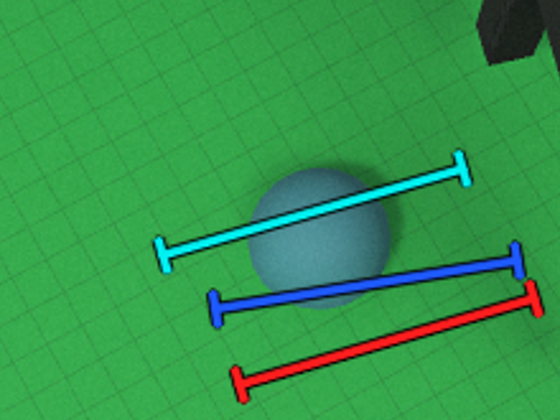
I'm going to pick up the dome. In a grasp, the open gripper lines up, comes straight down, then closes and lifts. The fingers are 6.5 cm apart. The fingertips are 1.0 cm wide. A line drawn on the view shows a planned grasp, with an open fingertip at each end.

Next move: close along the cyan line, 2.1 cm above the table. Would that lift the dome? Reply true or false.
false
